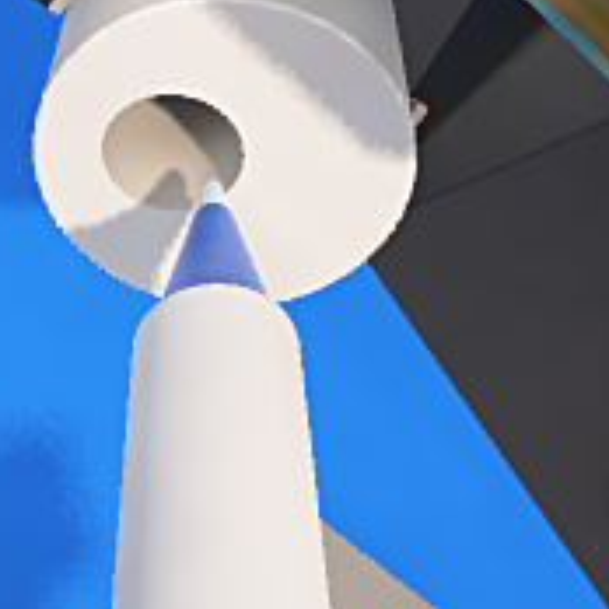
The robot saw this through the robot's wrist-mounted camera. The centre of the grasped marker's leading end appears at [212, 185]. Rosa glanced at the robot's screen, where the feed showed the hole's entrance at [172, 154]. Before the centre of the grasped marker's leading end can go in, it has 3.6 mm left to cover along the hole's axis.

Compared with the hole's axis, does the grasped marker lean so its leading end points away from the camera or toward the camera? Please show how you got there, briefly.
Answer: If it were straight, the grasped marker would be seen about 37° from end-on
It's seen about 30° from end-on
Its tail end leans 37 - 30 = 7° toward the camera, so its leading end points away from the camera
So: Away
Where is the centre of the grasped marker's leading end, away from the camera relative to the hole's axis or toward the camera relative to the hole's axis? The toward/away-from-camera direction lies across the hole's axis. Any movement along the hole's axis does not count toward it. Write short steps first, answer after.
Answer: Leading end at [212, 185], hole at [172, 154]
Gap along the axis ≈ 3.6 mm
Pushed straight in, it lands at [214, 168]
Its miss has a component of 10.5 px away from the camera
Scale that way ≈ 6.32 px/mm
Offset = 10.5 / 6.32 = 1.7 mm
So: Away
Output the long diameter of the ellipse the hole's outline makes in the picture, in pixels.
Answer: 143
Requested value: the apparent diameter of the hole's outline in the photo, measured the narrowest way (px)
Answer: 115
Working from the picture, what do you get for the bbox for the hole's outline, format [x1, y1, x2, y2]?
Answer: [101, 94, 243, 210]
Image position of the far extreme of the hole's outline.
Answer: [168, 210]
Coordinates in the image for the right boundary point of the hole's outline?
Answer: [244, 160]
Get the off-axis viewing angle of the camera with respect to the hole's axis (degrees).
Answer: 36
